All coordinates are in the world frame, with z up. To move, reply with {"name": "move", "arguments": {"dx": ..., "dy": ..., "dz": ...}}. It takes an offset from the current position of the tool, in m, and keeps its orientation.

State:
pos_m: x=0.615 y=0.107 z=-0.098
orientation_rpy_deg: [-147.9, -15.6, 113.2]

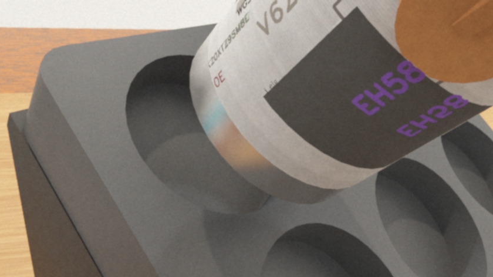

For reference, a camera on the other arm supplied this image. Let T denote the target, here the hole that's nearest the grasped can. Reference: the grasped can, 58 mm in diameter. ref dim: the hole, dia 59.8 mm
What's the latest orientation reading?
[-147.9, -15.6, 113.2]
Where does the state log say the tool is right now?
x=0.615 y=0.107 z=-0.098
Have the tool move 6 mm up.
{"name": "move", "arguments": {"dx": 0.000, "dy": 0.000, "dz": 0.006}}
